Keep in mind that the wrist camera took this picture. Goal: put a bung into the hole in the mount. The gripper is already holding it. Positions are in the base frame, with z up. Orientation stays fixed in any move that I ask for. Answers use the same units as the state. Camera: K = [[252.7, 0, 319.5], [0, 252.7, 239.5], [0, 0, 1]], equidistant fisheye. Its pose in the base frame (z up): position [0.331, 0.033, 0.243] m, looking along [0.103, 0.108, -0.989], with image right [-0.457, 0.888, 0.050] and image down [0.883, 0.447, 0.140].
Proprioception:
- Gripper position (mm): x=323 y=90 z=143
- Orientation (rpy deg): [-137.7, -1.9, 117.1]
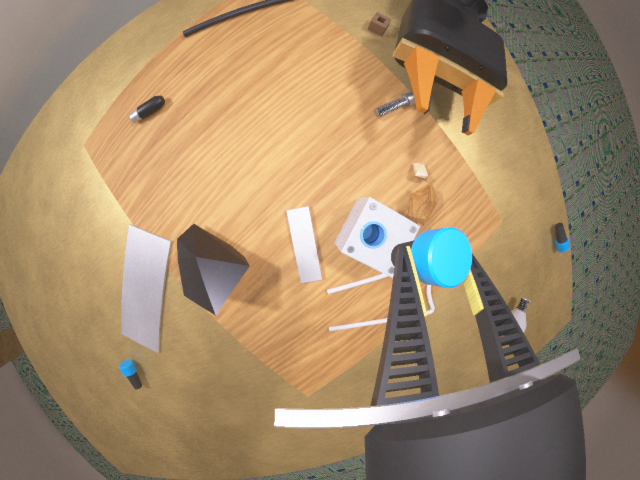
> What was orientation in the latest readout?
[-137.7, -1.9, 117.1]

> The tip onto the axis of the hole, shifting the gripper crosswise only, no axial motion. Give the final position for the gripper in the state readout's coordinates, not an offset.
x=319 y=90 z=143

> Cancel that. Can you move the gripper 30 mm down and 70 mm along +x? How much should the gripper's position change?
x=70 y=0 z=-30
